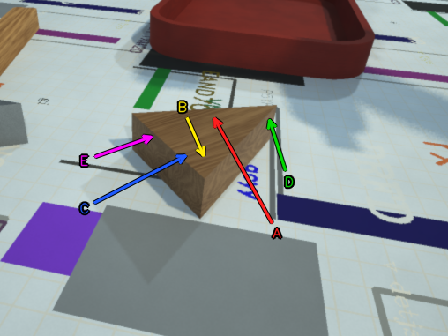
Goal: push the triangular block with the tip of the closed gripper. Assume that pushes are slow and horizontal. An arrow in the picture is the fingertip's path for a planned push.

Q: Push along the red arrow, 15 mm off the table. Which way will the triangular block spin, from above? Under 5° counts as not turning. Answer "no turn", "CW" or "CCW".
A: CCW

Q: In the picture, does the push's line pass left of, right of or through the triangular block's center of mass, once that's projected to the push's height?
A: Right of it

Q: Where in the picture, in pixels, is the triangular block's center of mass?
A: (204, 147)

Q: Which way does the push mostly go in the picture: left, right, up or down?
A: up

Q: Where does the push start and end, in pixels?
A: From (271, 222) to (214, 119)
